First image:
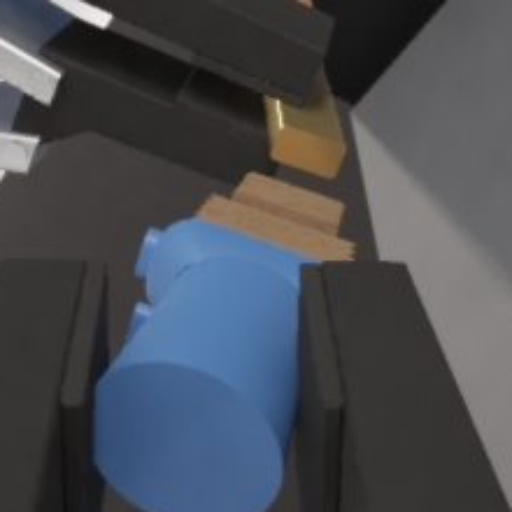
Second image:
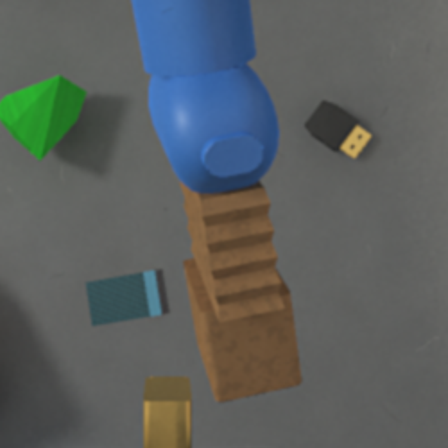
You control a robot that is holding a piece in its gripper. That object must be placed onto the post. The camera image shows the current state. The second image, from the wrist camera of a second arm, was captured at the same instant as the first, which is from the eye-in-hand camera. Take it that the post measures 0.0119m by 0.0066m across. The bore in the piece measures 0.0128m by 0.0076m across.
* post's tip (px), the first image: [308, 152]
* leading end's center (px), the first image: [287, 220]
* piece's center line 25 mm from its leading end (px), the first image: [264, 267]
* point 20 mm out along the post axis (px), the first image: [321, 213]
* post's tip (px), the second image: [167, 388]
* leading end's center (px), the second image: [246, 362]
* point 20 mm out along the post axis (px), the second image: [167, 248]
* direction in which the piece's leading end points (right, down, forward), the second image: [0.16, 0.94, 0.31]
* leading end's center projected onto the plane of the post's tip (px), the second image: [246, 387]
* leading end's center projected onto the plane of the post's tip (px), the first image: [285, 208]

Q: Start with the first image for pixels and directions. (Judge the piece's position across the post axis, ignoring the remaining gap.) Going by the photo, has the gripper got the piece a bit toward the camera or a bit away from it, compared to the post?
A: A bit away from the camera, 9.8 mm.

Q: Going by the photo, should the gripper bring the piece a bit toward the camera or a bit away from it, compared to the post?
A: A bit toward the camera, 9.8 mm.

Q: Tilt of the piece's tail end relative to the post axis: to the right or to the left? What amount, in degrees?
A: left, 9°

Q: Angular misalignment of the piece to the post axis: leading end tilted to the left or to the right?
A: right

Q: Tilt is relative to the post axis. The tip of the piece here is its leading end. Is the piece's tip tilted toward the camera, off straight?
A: No.

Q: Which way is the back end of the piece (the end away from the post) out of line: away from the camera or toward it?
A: Toward it

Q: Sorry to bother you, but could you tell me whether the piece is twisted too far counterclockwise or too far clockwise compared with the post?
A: Counterclockwise

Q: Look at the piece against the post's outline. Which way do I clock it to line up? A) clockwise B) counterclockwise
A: A

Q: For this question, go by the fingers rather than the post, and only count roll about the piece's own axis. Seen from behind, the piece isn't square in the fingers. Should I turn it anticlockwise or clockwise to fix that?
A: anticlockwise

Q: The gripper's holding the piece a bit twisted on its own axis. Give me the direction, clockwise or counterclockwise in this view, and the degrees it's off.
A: Clockwise, 16°

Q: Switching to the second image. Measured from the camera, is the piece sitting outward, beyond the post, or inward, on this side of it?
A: Outward

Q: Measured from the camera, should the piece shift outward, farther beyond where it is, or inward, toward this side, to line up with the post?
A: Inward
